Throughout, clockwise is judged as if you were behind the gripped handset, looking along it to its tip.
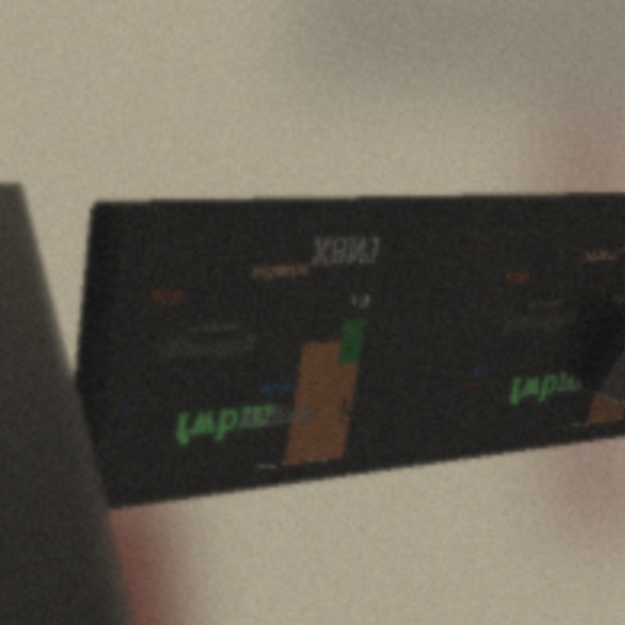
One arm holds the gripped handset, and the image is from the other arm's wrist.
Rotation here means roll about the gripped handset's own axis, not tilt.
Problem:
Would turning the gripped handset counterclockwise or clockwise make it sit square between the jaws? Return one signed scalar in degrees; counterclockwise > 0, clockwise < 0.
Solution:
+15
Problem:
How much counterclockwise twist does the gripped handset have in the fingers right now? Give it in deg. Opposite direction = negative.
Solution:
-15
